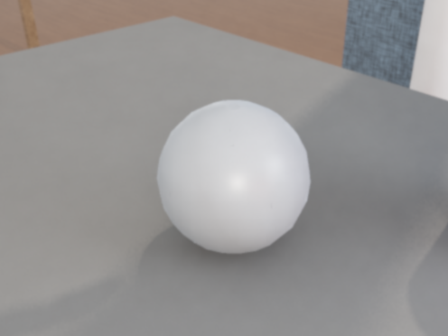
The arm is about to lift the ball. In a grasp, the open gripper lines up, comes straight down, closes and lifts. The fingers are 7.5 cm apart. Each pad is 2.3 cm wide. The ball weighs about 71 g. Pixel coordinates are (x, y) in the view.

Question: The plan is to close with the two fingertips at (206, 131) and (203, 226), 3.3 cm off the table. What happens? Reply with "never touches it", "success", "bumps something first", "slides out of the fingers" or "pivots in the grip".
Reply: success
